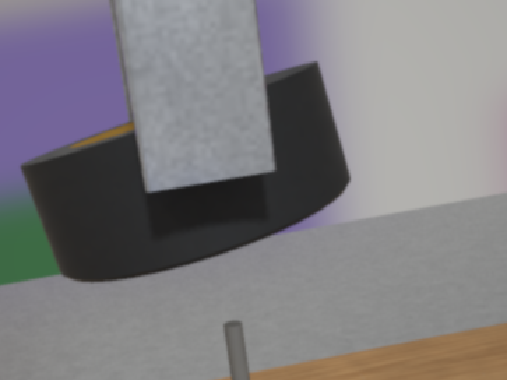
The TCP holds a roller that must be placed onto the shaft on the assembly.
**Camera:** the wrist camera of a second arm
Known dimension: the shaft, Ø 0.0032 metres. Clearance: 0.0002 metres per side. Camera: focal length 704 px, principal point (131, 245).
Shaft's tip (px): (232, 323)
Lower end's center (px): (201, 223)
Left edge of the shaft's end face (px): (223, 325)
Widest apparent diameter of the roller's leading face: 304 px
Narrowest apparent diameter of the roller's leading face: 61 px
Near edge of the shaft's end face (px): (233, 326)
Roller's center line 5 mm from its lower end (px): (192, 197)
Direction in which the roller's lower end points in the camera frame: [0.33, 0.92, 0.20]
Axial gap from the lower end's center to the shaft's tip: 18 mm
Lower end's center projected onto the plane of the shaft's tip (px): (215, 318)
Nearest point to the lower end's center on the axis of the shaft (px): (218, 225)

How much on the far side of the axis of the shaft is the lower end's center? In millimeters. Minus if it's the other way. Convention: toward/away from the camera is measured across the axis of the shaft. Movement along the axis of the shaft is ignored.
4

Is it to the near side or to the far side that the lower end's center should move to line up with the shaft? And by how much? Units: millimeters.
4 mm to the near side

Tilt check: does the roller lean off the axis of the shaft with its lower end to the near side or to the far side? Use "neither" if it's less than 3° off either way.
neither

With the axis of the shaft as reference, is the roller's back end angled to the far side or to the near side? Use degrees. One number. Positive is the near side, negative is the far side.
1.5

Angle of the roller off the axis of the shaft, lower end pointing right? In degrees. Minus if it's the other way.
9.5

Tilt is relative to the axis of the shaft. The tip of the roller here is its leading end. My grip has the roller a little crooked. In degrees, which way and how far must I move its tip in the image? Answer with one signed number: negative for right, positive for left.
9.5°
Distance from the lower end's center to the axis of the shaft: 5 mm
